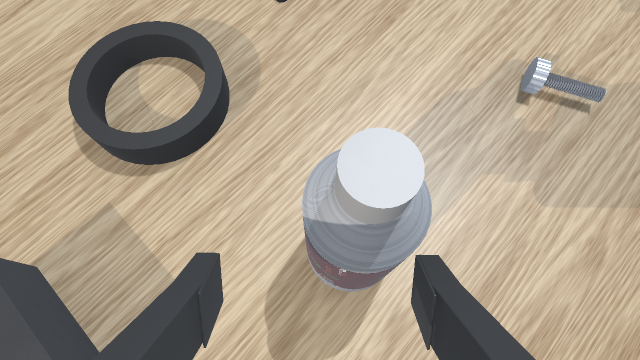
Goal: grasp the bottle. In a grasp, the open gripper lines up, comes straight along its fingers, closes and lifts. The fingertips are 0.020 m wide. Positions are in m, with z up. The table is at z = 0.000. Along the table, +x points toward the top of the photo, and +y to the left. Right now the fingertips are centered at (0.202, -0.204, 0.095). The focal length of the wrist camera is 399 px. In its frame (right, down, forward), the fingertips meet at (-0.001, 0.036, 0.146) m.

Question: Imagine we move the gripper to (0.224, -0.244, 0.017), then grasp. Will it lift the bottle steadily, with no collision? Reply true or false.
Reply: false

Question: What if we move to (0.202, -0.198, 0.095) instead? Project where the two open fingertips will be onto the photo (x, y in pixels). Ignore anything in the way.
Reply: (204, 277) and (395, 279)

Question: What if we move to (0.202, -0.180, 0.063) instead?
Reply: (182, 287) and (341, 288)

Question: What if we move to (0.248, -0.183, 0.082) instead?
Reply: (188, 174) and (348, 175)

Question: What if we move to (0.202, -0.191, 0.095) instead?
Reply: (186, 277) and (377, 279)

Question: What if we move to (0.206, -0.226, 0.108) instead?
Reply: (277, 259) and (483, 261)

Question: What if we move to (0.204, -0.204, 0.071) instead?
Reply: (233, 279) and (398, 281)

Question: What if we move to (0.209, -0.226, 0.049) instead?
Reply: (290, 275) and (435, 277)

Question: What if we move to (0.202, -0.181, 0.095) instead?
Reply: (158, 277) and (350, 279)
